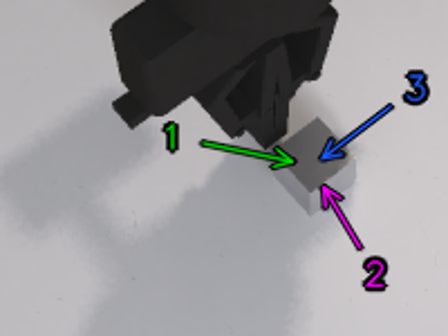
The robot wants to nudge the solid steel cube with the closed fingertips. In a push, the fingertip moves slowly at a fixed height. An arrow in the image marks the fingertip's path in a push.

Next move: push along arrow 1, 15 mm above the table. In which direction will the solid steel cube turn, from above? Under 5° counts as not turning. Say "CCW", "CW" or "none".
CCW
